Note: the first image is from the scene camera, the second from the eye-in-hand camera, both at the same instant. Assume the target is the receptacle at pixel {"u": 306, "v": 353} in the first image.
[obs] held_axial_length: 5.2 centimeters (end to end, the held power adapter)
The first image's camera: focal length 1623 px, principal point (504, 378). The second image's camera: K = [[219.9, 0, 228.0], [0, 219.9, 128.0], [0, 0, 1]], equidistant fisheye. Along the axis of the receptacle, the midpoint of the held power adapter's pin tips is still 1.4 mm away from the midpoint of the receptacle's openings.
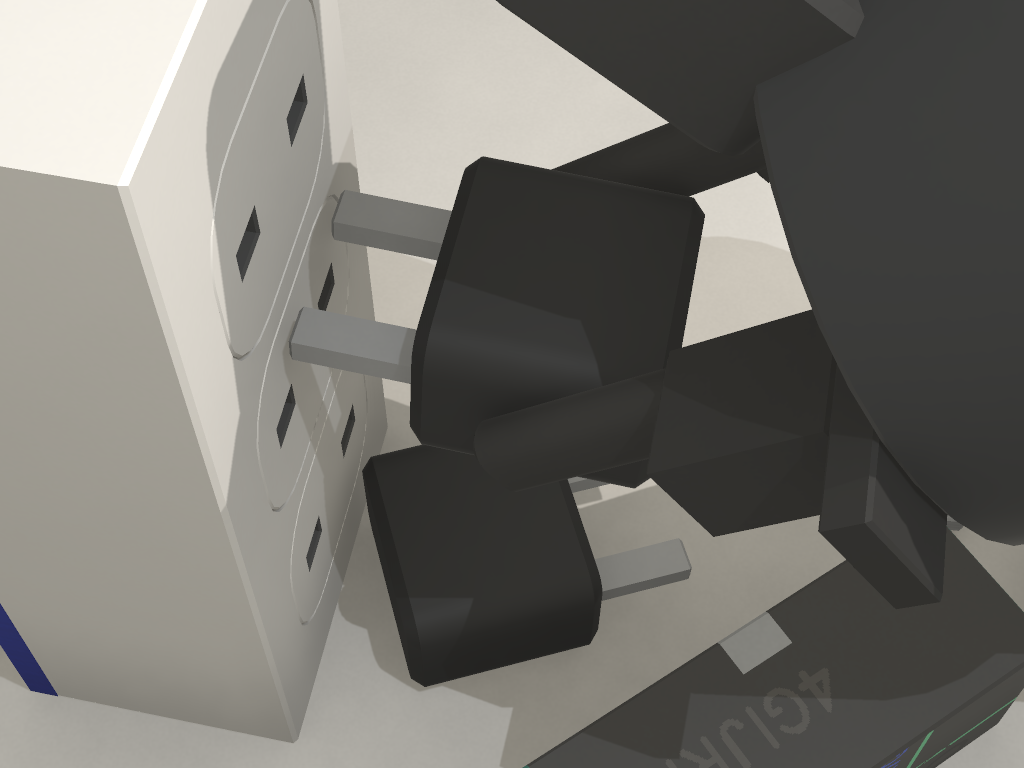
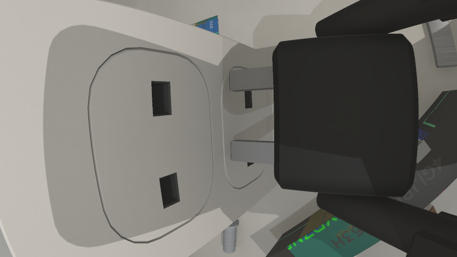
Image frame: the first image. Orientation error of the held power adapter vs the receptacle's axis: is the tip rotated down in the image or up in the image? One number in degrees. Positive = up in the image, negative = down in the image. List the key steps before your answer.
Tip at (316, 271)
50 mm back along its center line: (664, 342)
If it were straight, that would be at (666, 331)
The difference has a component of 10.3 px down in the image
At about 7.22 px/mm, that's 10.3 / 7.22 = 1.4 mm
Its back end leans asin(1.4 / 50) = 2° that way, so its tip points up in the image
Answer: 2
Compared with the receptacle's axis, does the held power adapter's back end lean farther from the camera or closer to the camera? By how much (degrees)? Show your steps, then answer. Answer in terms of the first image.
If it were straight, the held power adapter would be seen about 77° from end-on
It's seen about 79° from end-on
Its back end leans 79 - 77 = 2° farther from the camera, so its tip points closer to the camera
Answer: farther, 2°
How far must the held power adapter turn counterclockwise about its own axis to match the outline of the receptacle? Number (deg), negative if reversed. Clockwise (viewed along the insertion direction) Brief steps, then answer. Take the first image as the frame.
Across its tip, its midline runs from (288, 350) to (341, 198)
Matched to the receptacle, that would run from (288, 353) to (341, 194)
So it's rolled about 3° clockwise
Answer: 3
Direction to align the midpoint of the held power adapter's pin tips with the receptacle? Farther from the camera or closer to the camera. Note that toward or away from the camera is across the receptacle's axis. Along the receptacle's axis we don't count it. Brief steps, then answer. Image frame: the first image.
The first image: tip at (316, 271), receptacle at (306, 353)
The second image: tip at (232, 115), receptacle at (249, 126)
Let g be the gap along the axis, d the offset away from the first image's camera, and s the offset downward in the first image
s ≈ -11.8 mm
In the first image it looks -0.7 mm out along the axis: 0.97 g + 0.23 d + 0.01 s = -0.7
In the second image it looks -3.5 mm across the axis (down is positive): -0.64 d + 0.77 s = -3.5
Solving: g = 1.5 mm, d = -8.7 mm
Answer: farther
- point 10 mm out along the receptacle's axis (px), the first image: (372, 365)
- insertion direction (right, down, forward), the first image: [-0.98, -0.17, 0.11]
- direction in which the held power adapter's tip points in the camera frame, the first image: [-0.98, -0.20, 0.07]
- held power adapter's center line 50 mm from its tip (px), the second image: (400, 115)
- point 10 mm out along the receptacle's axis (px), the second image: (274, 127)
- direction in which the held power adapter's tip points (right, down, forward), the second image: [-0.86, -0.01, 0.51]
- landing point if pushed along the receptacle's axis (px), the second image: (228, 115)
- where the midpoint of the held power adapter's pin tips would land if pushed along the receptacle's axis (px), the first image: (306, 269)
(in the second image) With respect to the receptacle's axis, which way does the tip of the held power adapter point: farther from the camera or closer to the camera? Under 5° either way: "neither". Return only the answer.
neither
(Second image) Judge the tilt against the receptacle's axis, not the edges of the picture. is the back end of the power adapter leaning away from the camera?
yes
